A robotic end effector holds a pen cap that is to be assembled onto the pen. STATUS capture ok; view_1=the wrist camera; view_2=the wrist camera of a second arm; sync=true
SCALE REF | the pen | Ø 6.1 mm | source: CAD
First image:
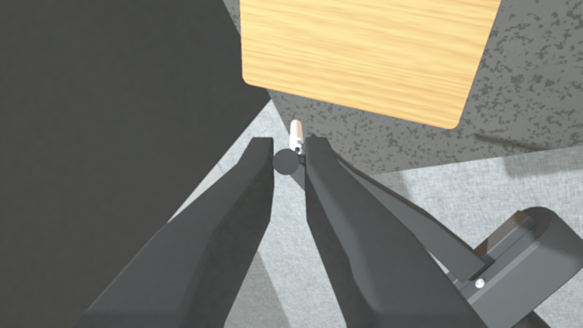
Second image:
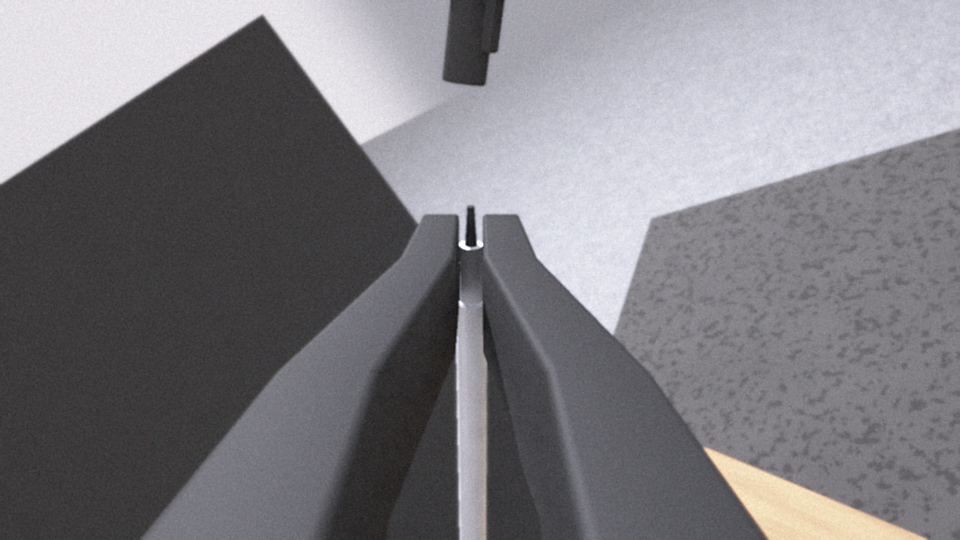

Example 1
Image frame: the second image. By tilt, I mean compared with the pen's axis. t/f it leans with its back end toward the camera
false
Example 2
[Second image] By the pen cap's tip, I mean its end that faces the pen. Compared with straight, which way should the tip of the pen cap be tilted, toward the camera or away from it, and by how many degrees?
Away from the camera, 7°
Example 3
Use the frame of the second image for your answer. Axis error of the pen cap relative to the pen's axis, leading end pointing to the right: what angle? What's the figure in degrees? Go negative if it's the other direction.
-7
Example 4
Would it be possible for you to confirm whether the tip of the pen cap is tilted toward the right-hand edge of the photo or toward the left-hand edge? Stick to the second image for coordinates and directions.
It is tilted toward the left-hand edge.
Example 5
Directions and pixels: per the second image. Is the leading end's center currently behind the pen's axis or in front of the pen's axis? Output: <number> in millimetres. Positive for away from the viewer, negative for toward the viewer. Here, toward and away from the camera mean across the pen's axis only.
4.8
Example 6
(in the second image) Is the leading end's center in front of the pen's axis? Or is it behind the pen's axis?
behind
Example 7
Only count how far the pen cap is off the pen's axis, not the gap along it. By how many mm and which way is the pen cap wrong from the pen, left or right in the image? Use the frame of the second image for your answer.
1.3 mm left
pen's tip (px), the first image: (297, 152)
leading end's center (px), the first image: (287, 159)
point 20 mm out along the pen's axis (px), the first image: (297, 160)
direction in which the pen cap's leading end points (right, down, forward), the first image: [0.01, -0.04, 1.00]
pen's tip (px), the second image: (470, 206)
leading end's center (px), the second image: (463, 83)
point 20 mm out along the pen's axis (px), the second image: (470, 119)
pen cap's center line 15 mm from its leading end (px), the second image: (472, 9)
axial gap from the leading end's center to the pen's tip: 26.7 mm
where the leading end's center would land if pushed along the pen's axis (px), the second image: (464, 198)
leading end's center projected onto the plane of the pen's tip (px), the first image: (288, 148)
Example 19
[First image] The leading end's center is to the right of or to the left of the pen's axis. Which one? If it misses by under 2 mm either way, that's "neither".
left
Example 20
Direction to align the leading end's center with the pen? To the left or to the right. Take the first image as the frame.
right
